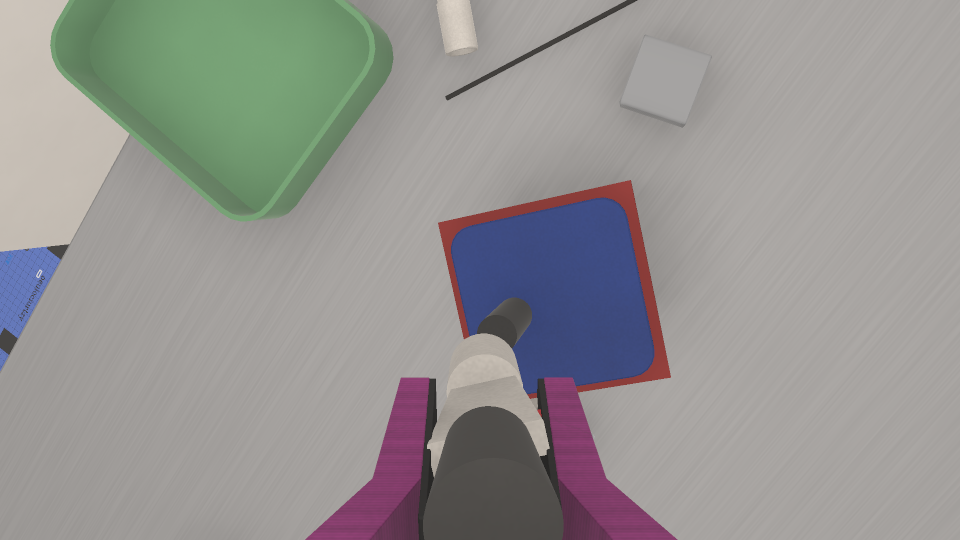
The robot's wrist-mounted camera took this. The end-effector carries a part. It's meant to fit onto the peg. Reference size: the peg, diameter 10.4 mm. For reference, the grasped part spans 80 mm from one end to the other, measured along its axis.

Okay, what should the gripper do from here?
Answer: Swing the part's back end 12 degrees left, pivoting on its leading end. Shift the part 2 mm left and 1 mm toward the top of the picture. Then push it straight on.

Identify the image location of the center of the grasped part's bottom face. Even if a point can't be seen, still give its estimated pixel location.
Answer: [483, 366]

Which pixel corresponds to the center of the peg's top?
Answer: [496, 335]

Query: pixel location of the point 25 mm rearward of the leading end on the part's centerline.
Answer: [485, 396]

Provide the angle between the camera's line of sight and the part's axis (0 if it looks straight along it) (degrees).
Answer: 13

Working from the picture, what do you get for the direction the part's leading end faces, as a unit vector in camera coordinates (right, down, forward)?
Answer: [0.00, -0.10, 1.00]

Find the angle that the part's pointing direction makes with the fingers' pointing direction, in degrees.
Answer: 23

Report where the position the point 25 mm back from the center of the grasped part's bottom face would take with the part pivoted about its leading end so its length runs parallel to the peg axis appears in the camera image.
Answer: [457, 398]

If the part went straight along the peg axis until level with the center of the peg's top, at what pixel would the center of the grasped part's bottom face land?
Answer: [505, 339]

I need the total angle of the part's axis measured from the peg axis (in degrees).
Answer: 12
